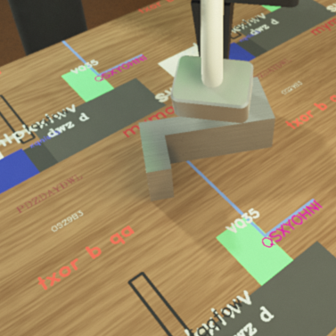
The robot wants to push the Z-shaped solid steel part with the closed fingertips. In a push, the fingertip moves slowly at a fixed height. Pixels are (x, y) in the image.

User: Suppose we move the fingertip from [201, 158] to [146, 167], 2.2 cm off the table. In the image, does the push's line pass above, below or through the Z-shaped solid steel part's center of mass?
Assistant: Below it

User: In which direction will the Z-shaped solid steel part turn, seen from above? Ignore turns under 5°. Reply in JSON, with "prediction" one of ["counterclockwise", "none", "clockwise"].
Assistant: {"prediction": "clockwise"}
